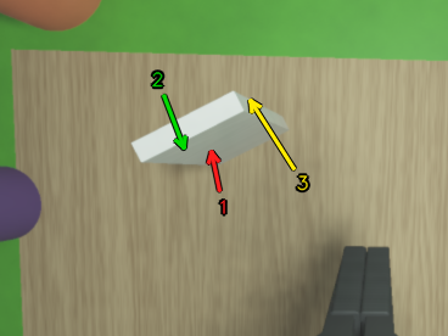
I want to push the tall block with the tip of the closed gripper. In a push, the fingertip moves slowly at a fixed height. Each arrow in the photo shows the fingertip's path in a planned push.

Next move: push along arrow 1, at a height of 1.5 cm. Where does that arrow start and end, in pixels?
From (219, 190) to (211, 152)

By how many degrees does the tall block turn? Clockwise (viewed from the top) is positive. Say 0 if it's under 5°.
21
